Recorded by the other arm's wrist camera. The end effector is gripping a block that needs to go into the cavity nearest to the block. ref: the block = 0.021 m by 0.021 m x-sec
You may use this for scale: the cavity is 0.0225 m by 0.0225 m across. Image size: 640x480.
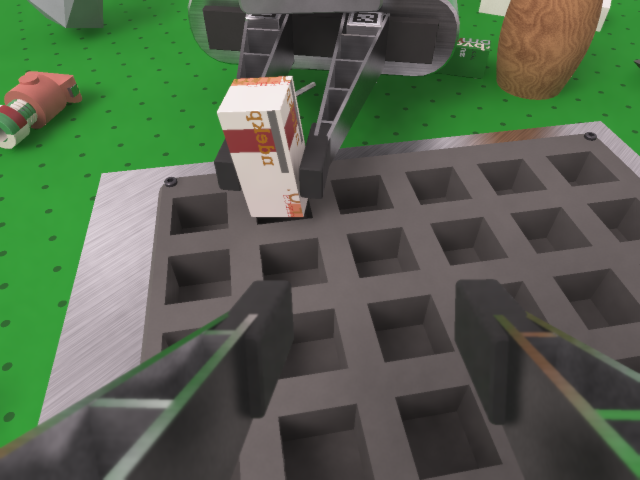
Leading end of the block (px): [282, 198]
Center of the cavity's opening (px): [282, 203]
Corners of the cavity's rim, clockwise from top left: [253, 189], [304, 183], [313, 218], [256, 224]
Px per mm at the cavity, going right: 2.4
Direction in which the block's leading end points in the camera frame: [0.13, 0.68, 0.72]
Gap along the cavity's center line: 4.4 mm
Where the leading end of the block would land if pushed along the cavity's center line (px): [283, 207]
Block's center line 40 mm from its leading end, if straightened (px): [274, 110]
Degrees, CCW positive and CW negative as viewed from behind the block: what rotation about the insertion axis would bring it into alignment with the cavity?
18°
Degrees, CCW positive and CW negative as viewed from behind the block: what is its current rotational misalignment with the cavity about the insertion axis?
-18°
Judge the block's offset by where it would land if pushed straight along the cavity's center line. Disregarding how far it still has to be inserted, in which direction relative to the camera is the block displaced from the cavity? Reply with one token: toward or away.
toward
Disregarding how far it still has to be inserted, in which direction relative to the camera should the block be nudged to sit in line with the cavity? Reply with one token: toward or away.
away
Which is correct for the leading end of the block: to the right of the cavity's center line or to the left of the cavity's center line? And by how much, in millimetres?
Right, 0.3 mm
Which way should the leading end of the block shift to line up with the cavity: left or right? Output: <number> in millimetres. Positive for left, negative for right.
0.3
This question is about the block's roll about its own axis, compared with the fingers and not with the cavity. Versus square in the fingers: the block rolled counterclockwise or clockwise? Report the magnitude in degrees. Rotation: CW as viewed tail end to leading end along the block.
0°
